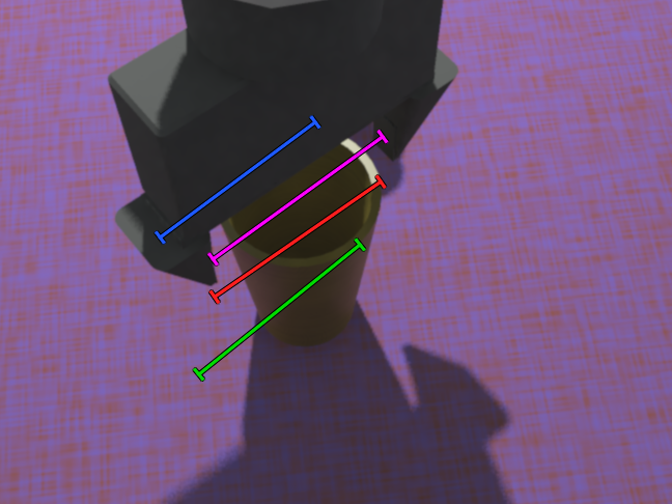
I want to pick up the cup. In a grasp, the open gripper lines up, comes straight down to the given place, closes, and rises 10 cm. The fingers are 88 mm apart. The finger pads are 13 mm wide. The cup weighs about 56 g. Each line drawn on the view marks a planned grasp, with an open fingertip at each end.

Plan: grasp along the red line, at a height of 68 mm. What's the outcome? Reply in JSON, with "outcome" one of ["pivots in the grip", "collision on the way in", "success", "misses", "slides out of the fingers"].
{"outcome": "success"}
